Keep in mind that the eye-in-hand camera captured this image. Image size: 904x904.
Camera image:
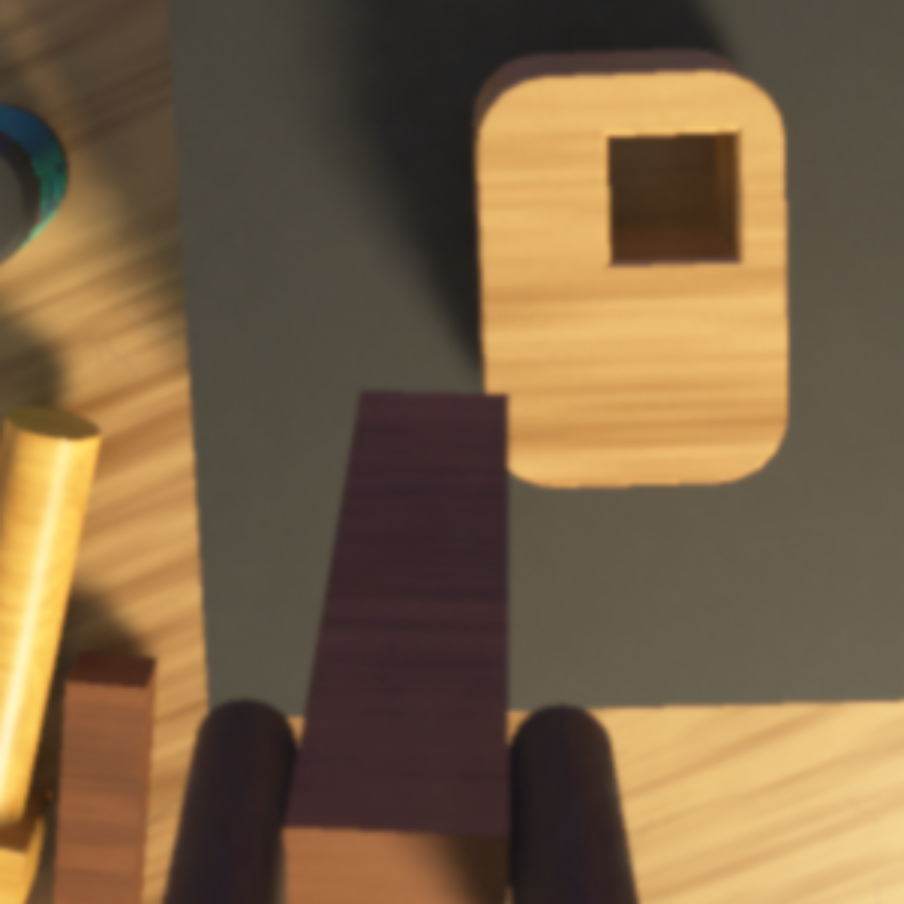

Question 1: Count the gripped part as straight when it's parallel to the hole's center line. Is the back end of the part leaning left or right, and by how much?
Left, 2°

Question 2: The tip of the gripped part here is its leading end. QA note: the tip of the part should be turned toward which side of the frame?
Left

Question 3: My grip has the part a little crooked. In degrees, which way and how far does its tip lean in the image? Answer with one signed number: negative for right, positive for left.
-2°

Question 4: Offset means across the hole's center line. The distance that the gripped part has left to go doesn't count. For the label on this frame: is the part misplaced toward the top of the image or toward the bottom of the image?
Bottom

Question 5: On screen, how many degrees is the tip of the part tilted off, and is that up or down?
8°, up

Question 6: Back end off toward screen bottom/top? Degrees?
Toward screen bottom, 8°

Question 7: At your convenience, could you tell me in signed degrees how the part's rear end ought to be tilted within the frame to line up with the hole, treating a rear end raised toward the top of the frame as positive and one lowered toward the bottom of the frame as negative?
+8°

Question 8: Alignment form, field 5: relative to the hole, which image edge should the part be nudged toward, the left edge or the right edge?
Right edge

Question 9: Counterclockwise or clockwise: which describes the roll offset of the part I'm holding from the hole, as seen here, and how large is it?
Clockwise, 3°.

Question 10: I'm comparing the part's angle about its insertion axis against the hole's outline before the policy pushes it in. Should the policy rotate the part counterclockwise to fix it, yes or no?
Yes.

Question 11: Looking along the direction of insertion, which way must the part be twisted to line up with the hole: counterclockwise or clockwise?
counterclockwise
